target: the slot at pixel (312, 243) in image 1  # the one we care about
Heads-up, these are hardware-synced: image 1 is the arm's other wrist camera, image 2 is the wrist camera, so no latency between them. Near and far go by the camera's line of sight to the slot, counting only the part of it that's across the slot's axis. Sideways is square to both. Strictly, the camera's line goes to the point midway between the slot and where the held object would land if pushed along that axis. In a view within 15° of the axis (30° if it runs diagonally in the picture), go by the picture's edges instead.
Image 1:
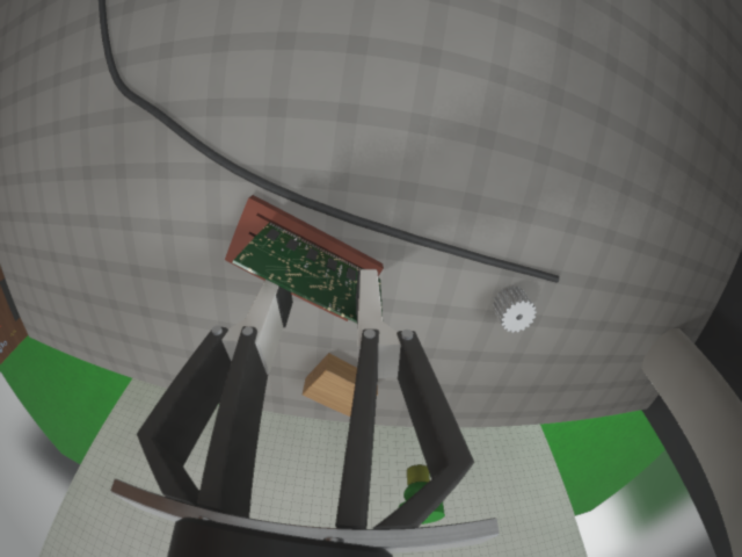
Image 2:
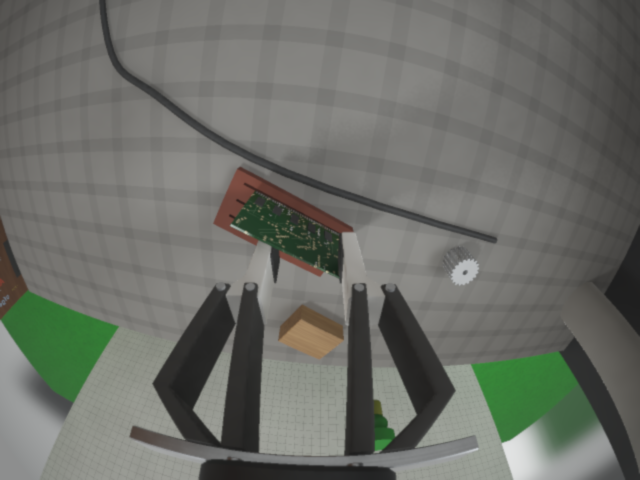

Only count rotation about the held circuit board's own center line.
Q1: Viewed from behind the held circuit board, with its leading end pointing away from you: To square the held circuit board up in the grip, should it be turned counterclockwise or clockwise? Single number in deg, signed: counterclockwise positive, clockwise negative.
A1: 30
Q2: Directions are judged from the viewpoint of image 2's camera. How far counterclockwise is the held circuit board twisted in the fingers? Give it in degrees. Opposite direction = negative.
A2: -30
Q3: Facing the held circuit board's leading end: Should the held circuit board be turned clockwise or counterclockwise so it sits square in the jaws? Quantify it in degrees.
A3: clockwise, 30 degrees
